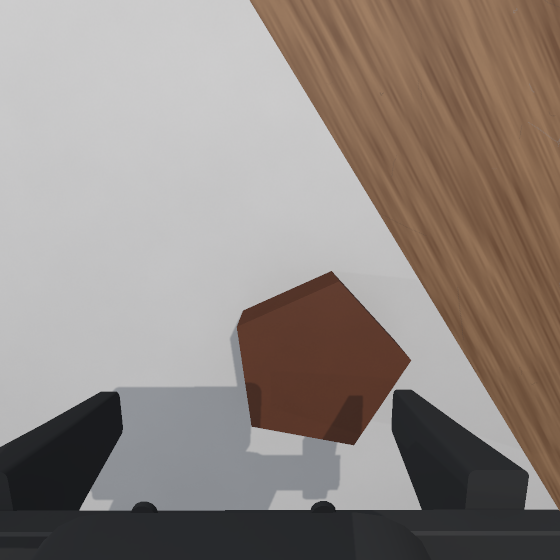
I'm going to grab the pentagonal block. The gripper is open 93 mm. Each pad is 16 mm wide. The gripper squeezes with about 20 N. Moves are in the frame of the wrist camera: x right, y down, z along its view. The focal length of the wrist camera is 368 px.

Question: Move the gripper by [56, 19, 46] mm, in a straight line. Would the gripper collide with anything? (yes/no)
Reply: yes

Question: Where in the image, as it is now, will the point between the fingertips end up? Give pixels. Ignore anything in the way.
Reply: [381, 415]

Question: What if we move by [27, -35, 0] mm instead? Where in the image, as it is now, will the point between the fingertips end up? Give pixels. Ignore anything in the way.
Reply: [334, 308]

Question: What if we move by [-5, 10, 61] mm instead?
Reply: [253, 387]

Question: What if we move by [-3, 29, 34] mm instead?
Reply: [253, 450]

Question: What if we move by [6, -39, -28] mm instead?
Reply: [272, 301]

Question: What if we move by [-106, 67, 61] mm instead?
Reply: [54, 501]

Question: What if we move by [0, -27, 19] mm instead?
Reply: [259, 324]

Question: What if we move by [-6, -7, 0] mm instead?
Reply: [237, 390]
